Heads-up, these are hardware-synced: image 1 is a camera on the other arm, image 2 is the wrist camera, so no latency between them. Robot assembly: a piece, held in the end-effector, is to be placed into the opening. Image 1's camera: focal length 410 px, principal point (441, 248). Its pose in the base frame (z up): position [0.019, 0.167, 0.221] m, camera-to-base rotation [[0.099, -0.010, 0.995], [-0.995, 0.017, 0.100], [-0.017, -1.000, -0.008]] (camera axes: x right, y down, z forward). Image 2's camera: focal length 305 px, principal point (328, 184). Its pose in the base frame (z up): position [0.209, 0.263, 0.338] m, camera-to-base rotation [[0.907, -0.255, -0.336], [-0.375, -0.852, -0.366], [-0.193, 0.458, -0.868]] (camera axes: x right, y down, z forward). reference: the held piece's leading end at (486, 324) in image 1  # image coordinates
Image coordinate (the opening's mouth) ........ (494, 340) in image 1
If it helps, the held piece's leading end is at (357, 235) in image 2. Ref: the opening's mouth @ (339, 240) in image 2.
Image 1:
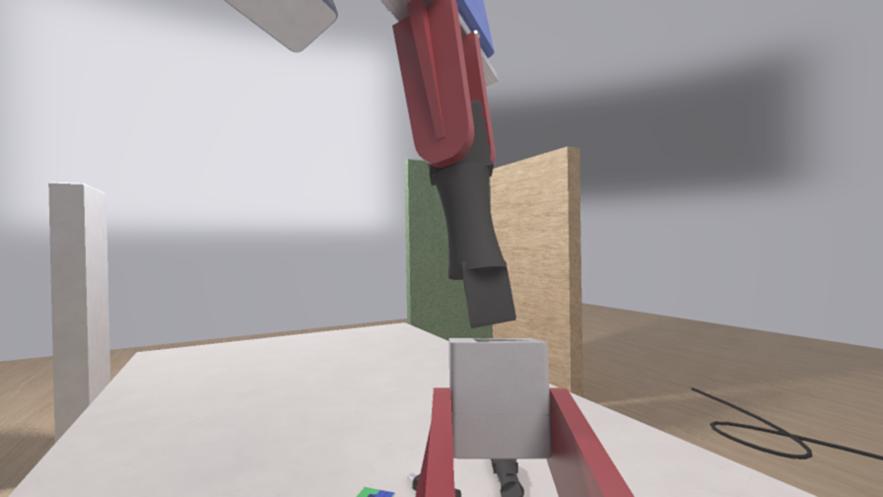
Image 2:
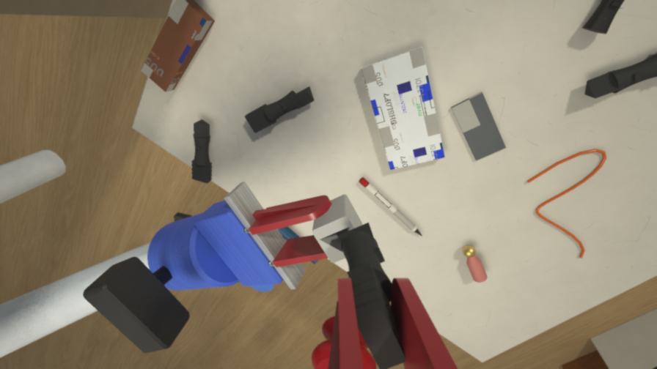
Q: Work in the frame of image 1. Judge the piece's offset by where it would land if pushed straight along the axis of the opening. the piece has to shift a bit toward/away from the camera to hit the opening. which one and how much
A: toward, 12.5 mm
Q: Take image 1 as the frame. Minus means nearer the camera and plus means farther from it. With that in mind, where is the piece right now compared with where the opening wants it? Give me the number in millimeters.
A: +12.5 mm
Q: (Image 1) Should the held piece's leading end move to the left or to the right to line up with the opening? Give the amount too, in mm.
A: Right, 2.4 mm
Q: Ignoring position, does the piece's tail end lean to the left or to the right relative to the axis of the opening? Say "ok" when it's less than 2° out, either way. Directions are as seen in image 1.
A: Left
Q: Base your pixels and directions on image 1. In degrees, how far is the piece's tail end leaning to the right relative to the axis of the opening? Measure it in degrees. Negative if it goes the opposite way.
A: -9
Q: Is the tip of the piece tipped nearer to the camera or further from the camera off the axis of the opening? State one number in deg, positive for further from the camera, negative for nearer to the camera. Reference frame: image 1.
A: -5
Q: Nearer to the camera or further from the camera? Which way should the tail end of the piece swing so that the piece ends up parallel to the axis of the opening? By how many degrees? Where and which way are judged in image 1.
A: Nearer, 5°
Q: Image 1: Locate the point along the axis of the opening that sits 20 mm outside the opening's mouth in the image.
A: (492, 274)
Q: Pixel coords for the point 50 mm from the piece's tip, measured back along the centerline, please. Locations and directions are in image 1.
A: (463, 188)
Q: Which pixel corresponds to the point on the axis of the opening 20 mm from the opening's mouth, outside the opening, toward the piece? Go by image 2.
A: (339, 261)
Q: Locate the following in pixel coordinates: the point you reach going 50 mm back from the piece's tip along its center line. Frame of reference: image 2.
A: (368, 283)
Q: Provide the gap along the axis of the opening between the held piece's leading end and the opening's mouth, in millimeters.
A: 4.4 mm
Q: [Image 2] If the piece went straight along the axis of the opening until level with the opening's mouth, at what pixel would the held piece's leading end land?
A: (357, 231)
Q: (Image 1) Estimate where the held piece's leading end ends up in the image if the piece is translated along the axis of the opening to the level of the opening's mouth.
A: (486, 338)
